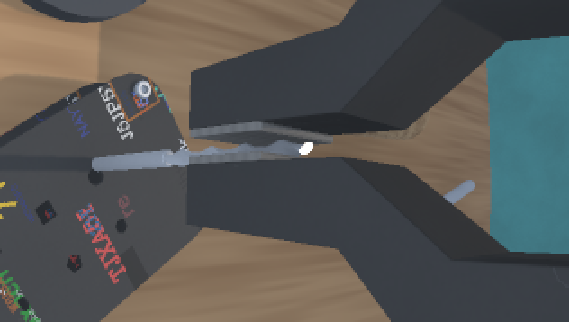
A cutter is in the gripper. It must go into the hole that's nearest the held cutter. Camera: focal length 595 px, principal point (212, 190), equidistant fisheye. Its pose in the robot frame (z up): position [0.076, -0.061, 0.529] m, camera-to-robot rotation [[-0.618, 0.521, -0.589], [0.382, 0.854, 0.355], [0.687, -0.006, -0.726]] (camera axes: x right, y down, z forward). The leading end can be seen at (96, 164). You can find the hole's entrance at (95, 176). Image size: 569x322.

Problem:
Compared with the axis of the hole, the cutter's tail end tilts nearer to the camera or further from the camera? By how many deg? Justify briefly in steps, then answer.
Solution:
Leading end at (96, 164)
50 mm back along its center line: (260, 151)
If it were straight, that would be at (268, 151)
The difference has a component of 7.7 px nearer to the camera
At about 4.22 px/mm, that's 7.7 / 4.22 = 1.8 mm
Its tail end leans asin(1.8 / 50) = 2° that way, so its leading end points further from the camera
Answer: 2° nearer

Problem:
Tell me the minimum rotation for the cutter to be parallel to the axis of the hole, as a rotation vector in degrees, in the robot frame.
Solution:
[-1, -2, 0]

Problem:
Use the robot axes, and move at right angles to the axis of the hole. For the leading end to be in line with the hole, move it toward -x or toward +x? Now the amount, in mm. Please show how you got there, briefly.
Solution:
Move toward the bottom of the picture ≈ 2.7 mm, along [0.46, 0.89, 0.00]
Move further from the camera ≈ -0.4 mm, along [-0.89, 0.46, 0.00]
x: 2.7 × 0.46 + -0.4 × -0.89 = 1.6 mm
Answer: 1.6 mm +x

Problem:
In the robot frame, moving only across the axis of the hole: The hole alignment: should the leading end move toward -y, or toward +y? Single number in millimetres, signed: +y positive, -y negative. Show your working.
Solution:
Move toward the bottom of the picture ≈ 2.7 mm, along [0.46, 0.89, 0.00]
Move further from the camera ≈ -0.4 mm, along [-0.89, 0.46, 0.00]
y: 2.7 × 0.89 + -0.4 × 0.46 = 2.2 mm
Answer: 2.2

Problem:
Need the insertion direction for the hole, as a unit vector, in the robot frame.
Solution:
[0.00, 0.00, -1.00]

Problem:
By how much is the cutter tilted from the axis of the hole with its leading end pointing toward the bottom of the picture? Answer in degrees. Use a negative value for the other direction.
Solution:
0

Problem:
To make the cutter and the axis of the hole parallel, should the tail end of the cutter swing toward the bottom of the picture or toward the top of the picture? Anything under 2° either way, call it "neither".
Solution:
neither

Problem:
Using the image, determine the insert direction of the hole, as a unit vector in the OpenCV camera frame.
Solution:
[-0.69, 0.01, 0.73]

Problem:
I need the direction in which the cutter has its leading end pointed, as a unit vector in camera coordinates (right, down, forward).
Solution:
[-0.66, 0.01, 0.75]

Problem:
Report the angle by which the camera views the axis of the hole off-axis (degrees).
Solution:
32

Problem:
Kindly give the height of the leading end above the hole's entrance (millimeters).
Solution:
0.2
